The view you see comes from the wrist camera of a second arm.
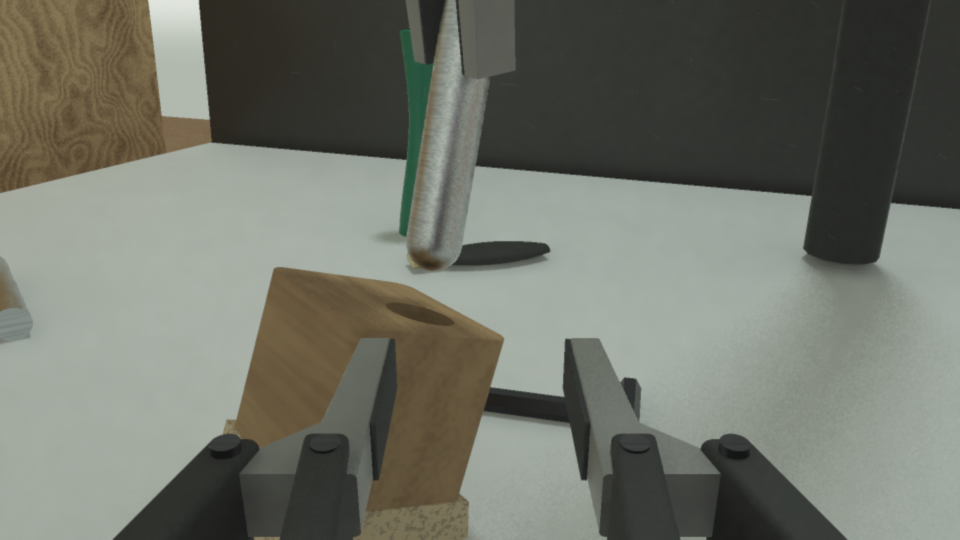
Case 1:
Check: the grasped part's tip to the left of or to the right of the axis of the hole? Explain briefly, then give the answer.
Leading end at (429, 269), hole at (420, 313)
Gap along the axis ≈ 11.9 mm
Pushed straight in, it lands at (418, 311)
Its miss has a component of 2.4 px to the left
Scale that way ≈ 3.71 px/mm
Offset = 2.4 / 3.71 = 0.6 mm
Final answer: Left
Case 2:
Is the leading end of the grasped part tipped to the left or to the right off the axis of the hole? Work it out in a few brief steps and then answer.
Leading end at (429, 269)
50 mm back along its center line: (460, 82)
If it were straight, that would be at (480, 86)
The difference has a component of 20.7 px to the left
At about 3.85 px/mm, that's 20.7 / 3.85 = 5.4 mm
Its rear end leans asin(5.4 / 50) = 6° that way, so its leading end points to the right
Final answer: Right
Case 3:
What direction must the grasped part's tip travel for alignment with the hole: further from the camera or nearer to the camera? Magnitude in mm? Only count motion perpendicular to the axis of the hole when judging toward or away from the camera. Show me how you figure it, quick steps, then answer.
Leading end at (429, 269), hole at (420, 313)
Gap along the axis ≈ 11.9 mm
Pushed straight in, it lands at (418, 311)
Its miss has a component of 1.4 px further from the camera
Scale that way ≈ 0.76 px/mm
Offset = 1.4 / 0.76 = 1.8 mm
Final answer: Nearer, 1.8 mm
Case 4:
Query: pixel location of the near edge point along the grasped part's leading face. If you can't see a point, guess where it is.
(429, 270)
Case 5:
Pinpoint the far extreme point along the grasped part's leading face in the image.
(429, 269)
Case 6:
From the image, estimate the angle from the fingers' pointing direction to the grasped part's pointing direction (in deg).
25°
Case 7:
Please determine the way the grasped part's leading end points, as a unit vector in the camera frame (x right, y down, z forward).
[-0.17, 0.98, 0.12]
